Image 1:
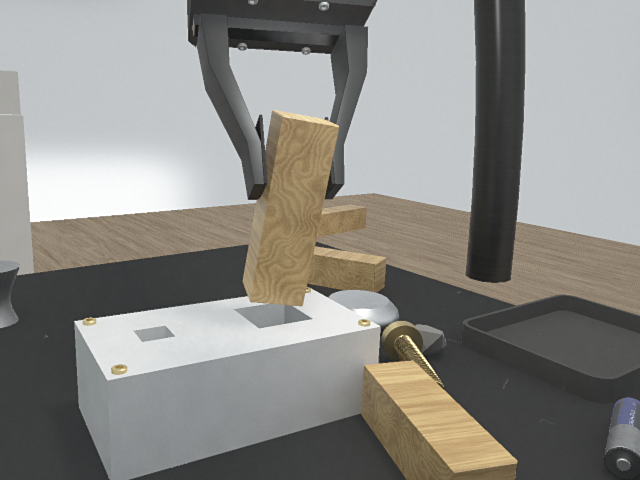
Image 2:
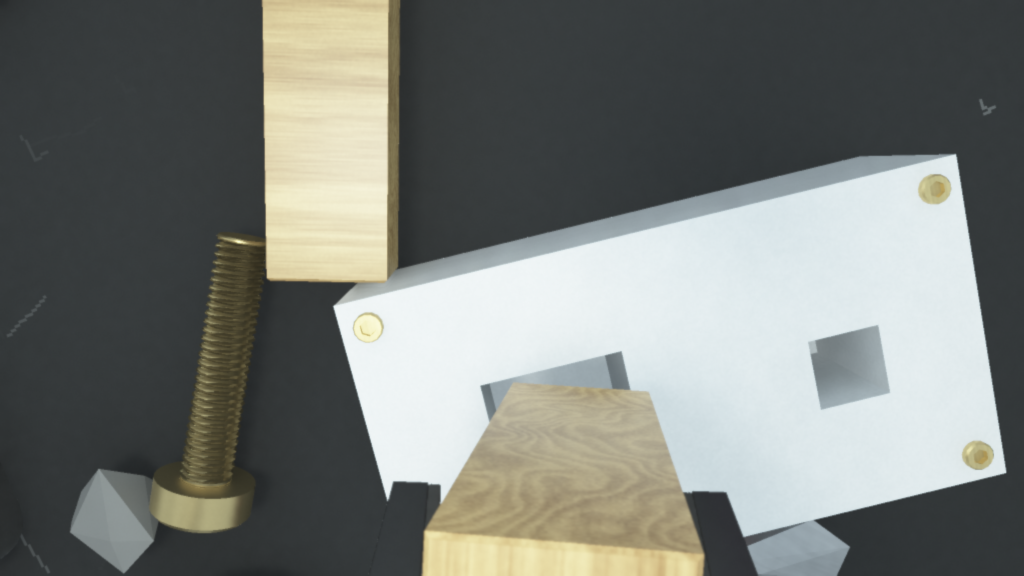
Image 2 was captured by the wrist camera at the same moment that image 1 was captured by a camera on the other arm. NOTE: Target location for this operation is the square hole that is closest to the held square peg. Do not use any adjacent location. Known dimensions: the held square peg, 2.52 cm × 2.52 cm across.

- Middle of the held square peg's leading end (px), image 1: [271, 294]
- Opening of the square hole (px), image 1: [272, 314]
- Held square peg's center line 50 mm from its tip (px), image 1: [290, 193]
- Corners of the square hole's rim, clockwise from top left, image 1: [233, 309], [284, 301], [313, 319], [259, 328]
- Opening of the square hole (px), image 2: [567, 436]
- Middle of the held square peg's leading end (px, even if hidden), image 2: [576, 452]
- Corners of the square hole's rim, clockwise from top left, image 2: [479, 385], [621, 350], [652, 486], [514, 519]
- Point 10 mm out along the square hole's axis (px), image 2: [572, 452]
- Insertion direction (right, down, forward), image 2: [-0.04, -0.15, 0.99]
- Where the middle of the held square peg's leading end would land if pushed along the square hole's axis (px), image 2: [571, 436]
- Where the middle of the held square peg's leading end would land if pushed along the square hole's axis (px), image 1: [271, 314]

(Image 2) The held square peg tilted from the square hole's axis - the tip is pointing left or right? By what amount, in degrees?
Right, 6°

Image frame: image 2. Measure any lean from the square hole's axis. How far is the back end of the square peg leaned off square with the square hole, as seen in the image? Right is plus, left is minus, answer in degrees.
-6°

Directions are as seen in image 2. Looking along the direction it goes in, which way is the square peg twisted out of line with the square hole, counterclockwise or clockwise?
It's twisted 16° clockwise out of line.

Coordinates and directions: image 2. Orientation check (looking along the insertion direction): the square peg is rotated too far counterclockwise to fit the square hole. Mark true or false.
False

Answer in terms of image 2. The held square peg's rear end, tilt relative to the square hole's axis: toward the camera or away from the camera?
Toward

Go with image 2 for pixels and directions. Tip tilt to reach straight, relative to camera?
7° toward the camera.

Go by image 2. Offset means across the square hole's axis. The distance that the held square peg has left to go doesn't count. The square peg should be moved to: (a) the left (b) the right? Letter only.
a

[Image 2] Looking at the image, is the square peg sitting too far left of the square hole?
No

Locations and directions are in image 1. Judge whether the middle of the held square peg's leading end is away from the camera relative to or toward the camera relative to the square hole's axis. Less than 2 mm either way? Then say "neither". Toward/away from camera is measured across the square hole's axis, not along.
neither
